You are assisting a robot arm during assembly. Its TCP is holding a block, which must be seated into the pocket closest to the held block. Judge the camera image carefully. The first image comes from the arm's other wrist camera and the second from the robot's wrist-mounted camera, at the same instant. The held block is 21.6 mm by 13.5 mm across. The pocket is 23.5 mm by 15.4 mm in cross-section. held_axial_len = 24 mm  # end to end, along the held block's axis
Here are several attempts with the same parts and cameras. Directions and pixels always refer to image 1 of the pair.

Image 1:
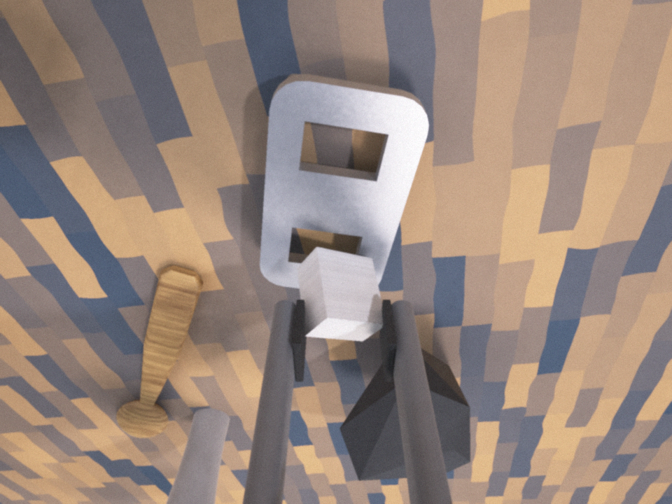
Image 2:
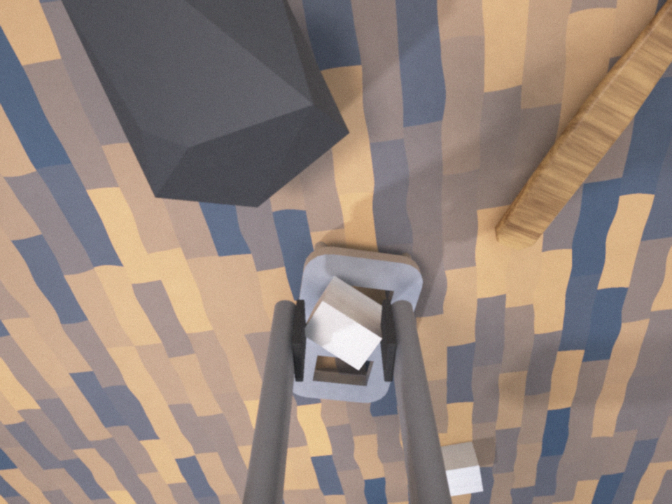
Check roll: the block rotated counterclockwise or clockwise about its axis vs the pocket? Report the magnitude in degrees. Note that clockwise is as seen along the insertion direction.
21 degrees clockwise
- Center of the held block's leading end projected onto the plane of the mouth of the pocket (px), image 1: (334, 254)
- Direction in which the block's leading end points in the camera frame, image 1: [-0.15, -0.84, 0.53]
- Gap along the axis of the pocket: 4.3 mm

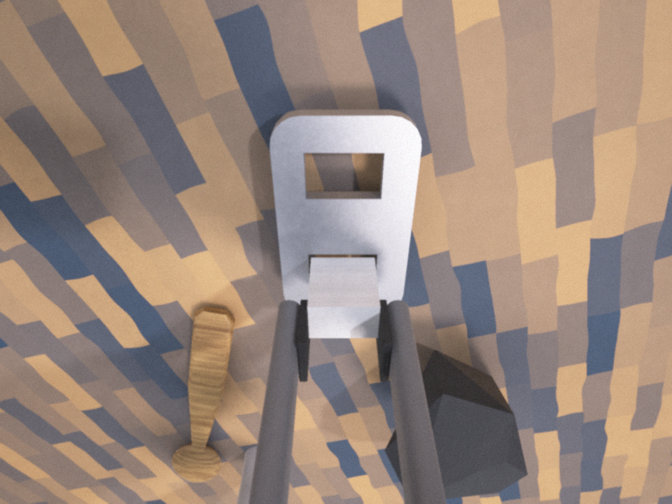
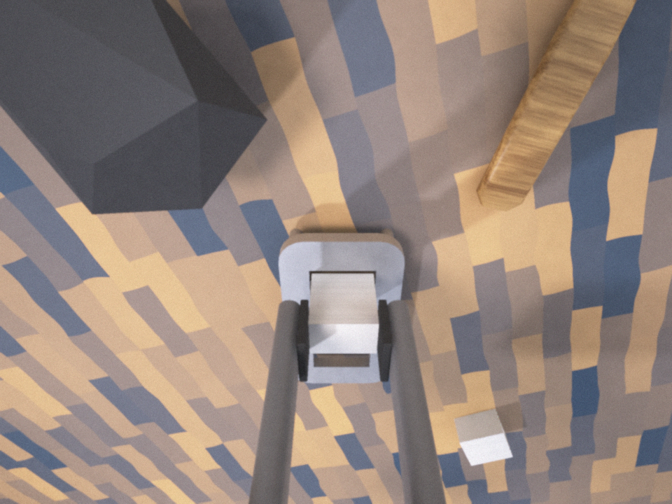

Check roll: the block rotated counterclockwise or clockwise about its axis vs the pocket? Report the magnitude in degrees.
0 degrees
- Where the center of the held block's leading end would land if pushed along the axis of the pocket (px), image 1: (342, 272)
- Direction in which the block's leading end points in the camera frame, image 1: [0.00, -0.60, 0.80]
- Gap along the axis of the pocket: 0.4 mm

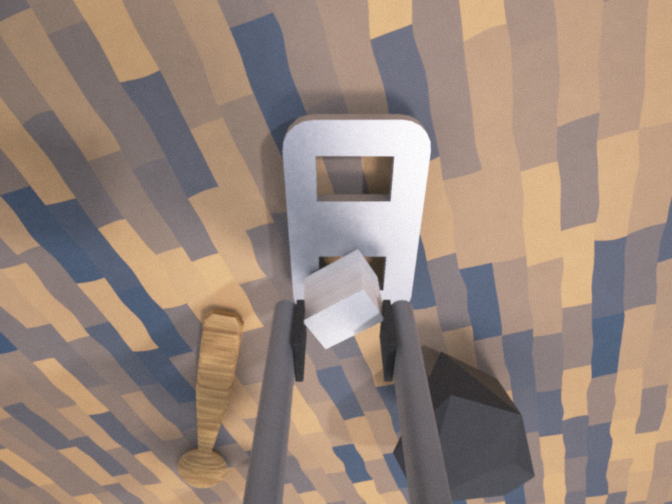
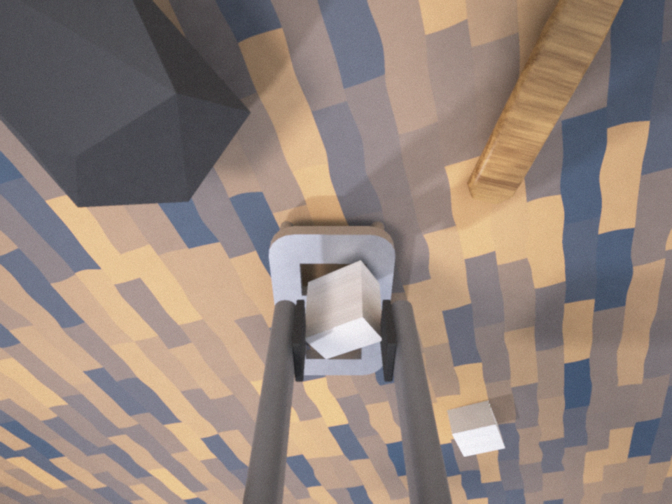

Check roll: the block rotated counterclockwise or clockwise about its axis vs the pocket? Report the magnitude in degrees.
32 degrees counterclockwise
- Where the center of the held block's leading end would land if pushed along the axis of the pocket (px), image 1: (341, 274)
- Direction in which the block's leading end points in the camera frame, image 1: [-0.02, -0.49, 0.87]
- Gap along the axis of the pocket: 1.6 mm
